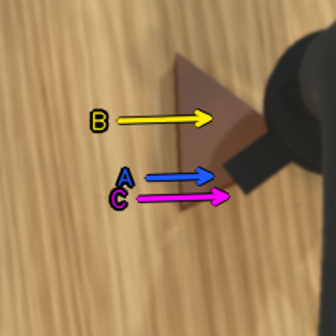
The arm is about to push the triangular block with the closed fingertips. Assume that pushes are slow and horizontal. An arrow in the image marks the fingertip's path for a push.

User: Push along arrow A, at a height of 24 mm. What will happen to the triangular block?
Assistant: It slides, and turns counterclockwise by about 25° (seen from above).
